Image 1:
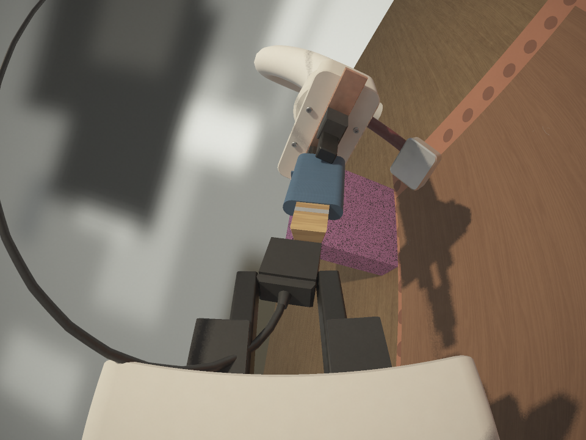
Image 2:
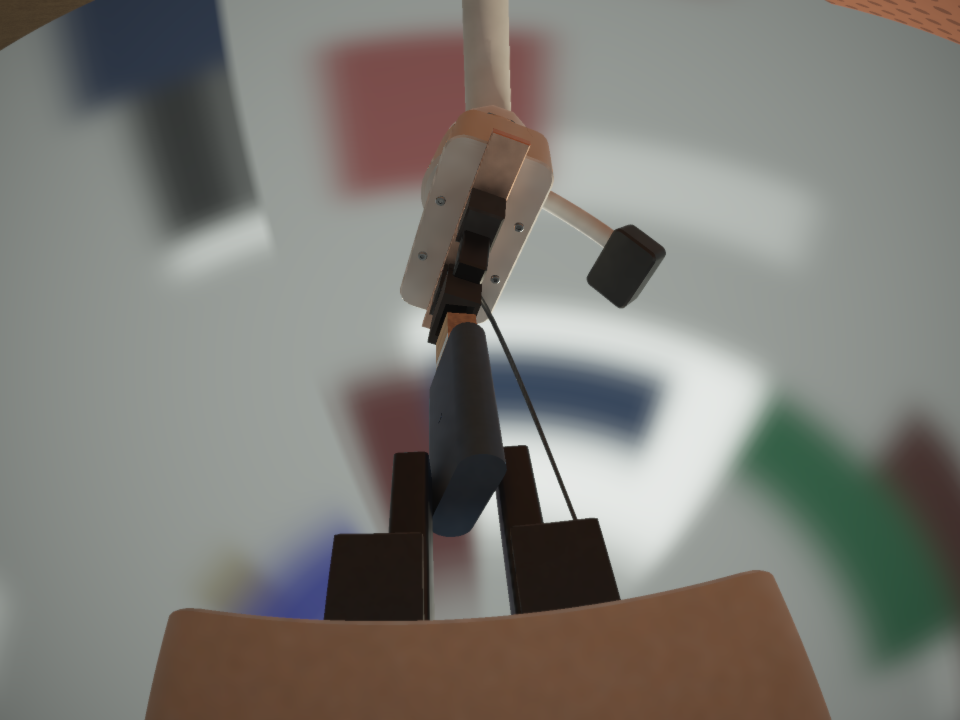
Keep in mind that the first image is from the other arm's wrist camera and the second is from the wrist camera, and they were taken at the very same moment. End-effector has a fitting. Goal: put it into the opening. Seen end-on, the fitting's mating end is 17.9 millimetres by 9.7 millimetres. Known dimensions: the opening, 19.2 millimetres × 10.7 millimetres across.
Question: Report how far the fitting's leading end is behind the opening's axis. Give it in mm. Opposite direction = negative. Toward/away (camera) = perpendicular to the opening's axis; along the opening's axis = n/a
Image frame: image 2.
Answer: -3.9

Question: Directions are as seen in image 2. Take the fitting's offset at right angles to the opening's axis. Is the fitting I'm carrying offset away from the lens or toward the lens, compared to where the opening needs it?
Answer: It's offset toward the lens.

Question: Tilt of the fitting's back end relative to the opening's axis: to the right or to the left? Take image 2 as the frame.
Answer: Right

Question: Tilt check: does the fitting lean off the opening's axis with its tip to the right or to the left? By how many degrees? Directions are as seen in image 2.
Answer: 5° left

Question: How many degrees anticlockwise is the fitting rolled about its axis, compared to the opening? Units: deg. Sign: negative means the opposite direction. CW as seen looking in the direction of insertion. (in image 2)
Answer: 0

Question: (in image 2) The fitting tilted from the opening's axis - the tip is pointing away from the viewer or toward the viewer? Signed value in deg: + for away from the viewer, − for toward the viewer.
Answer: -2

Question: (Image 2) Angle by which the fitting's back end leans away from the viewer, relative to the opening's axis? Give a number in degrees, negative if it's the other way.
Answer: 2

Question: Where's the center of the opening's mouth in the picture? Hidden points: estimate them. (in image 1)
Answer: (295, 251)

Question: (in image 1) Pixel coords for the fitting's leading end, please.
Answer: (307, 237)

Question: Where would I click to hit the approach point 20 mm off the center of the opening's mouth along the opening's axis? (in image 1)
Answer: (302, 225)

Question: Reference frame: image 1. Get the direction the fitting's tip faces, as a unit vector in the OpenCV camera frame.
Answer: [-0.17, 0.67, -0.72]

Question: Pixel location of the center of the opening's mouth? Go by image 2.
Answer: (453, 323)

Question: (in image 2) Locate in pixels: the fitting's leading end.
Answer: (454, 330)

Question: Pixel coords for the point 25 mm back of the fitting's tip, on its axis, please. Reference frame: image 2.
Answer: (456, 373)

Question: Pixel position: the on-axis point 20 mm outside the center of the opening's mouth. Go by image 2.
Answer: (449, 352)

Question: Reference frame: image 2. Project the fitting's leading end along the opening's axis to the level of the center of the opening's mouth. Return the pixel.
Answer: (456, 315)

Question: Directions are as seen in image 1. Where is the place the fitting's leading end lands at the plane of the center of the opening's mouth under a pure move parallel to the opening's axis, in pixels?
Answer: (304, 253)
